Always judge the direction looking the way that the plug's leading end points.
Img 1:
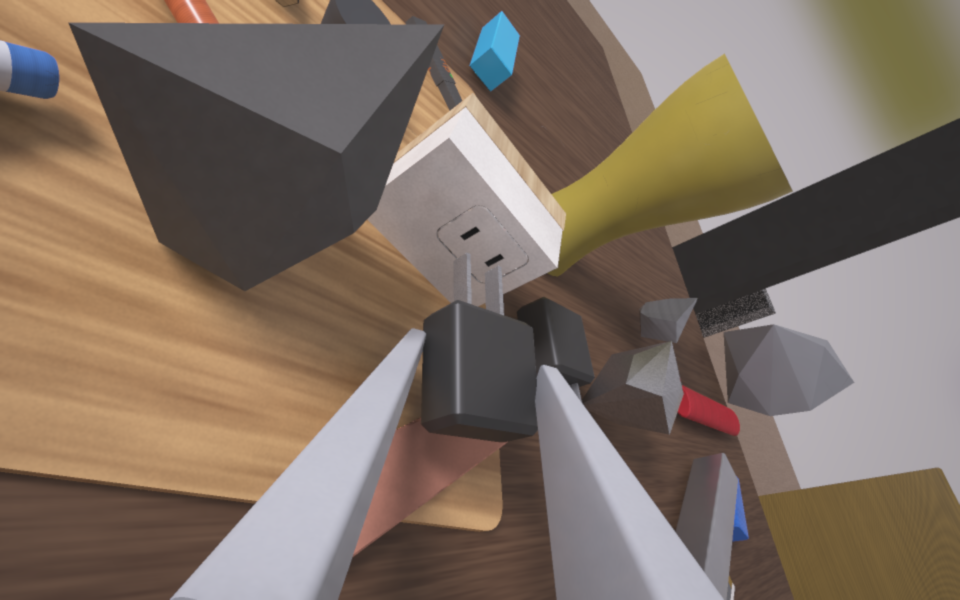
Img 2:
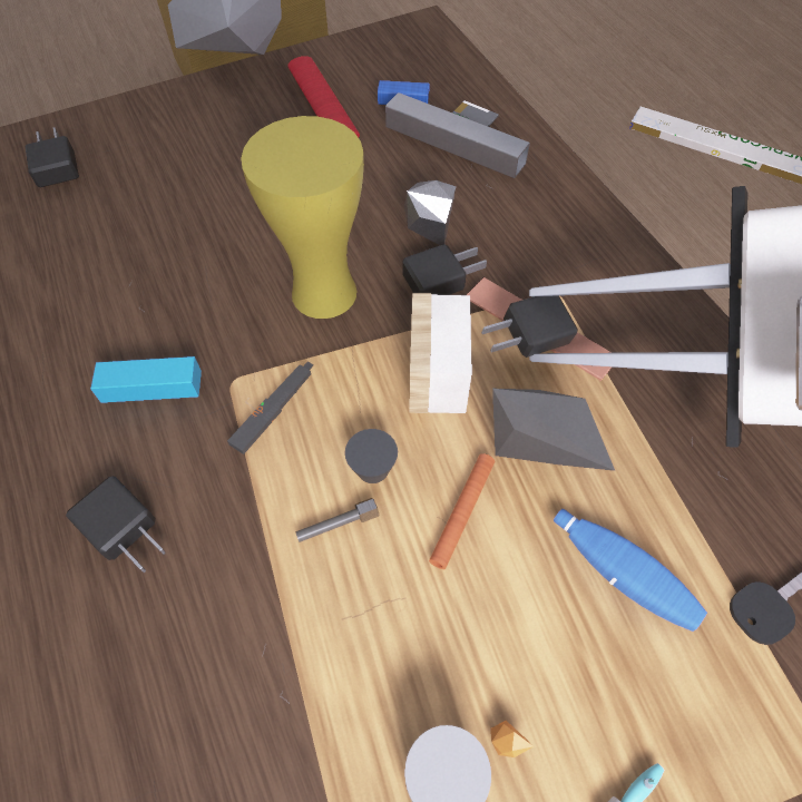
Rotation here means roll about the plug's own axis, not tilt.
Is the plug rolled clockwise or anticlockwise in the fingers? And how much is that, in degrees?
clockwise, 30.8°

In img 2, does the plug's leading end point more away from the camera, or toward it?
toward

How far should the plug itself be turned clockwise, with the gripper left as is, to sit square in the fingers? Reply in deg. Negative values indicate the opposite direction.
-30.8
